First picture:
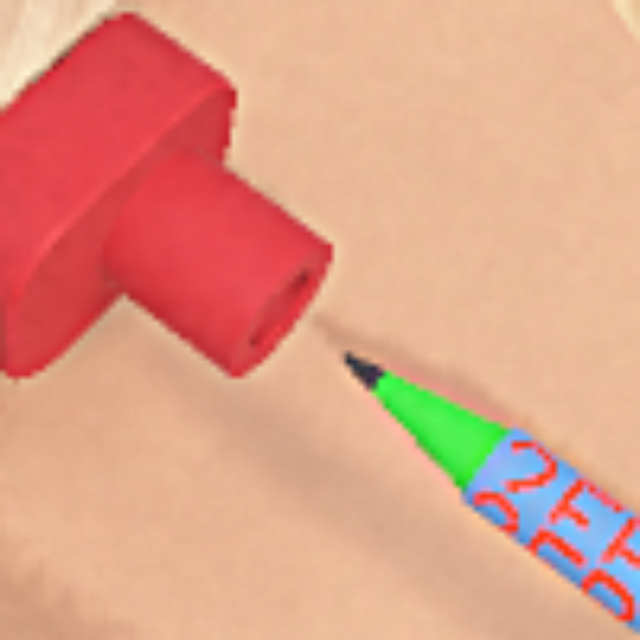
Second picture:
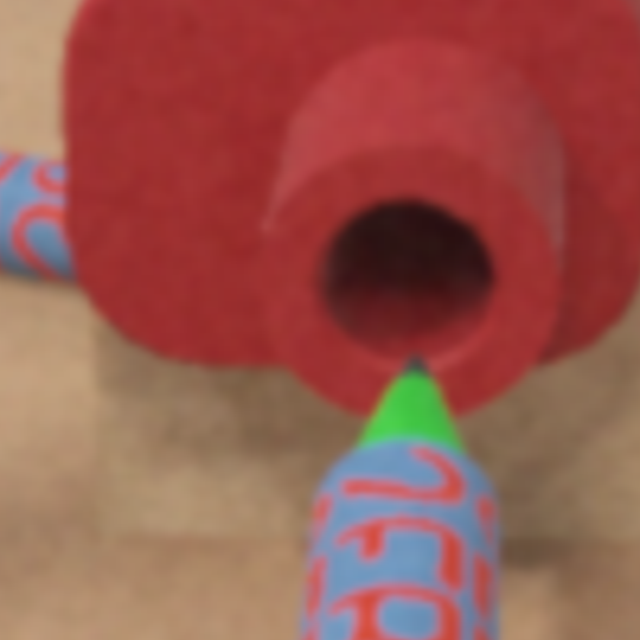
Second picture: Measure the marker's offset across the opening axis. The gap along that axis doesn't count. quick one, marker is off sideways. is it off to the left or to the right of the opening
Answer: to the right

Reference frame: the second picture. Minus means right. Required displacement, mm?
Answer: 1.4 mm

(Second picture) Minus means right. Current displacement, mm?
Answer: -1.4 mm

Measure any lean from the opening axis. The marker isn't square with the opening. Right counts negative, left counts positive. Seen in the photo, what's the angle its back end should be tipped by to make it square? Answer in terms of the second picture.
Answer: 2°

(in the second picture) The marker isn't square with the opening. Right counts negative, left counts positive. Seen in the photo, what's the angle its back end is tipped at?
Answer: -2°

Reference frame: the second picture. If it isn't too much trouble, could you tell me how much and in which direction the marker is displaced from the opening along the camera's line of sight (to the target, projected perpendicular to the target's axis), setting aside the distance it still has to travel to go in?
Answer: 1.4 mm away from the camera

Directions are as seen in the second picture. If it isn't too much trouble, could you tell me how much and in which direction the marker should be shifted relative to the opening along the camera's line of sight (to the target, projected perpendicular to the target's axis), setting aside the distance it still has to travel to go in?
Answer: 1.4 mm toward the camera
